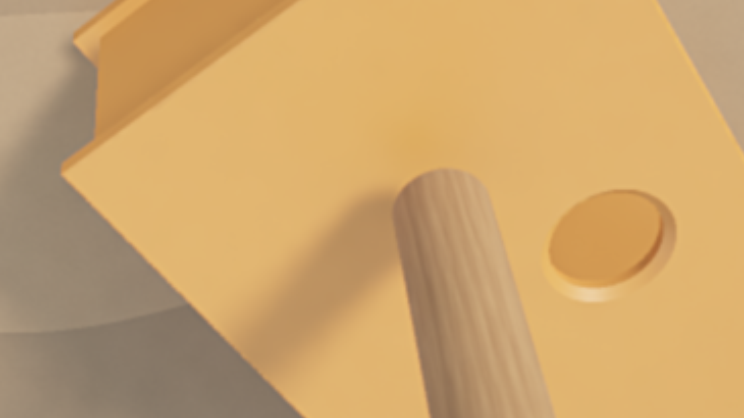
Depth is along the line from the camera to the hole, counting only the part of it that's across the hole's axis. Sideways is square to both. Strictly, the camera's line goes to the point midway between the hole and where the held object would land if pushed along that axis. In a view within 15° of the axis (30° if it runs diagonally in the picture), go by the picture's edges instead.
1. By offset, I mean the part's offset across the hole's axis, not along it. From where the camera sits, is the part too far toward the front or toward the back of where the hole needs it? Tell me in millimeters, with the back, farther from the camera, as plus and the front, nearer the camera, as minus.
-21.6 mm
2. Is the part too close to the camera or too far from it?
Too close
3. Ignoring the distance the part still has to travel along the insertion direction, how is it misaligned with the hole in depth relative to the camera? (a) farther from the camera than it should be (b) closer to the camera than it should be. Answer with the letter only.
b
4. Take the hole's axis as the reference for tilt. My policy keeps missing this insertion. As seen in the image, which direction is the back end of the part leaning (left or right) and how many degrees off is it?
Left, 3 degrees
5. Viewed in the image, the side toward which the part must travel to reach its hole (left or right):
Right
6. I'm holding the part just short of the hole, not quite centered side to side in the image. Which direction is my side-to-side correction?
Rightward.
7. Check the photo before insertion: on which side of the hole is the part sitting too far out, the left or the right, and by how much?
The left, 17.0 mm
